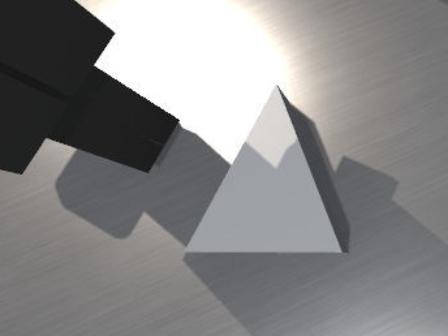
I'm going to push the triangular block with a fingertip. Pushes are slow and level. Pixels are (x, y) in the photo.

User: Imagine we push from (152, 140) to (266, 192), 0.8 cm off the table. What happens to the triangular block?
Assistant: It slides along with almost no turn.
